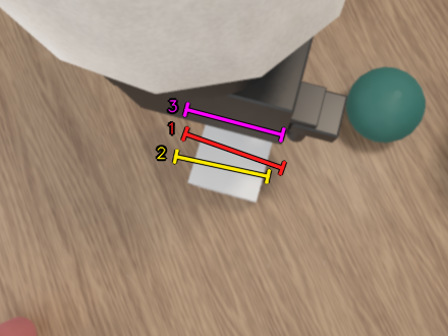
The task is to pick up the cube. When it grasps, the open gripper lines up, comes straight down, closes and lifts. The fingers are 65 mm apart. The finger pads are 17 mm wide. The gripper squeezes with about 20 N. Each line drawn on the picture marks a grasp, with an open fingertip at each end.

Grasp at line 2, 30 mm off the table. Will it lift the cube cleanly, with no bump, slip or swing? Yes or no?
Yes
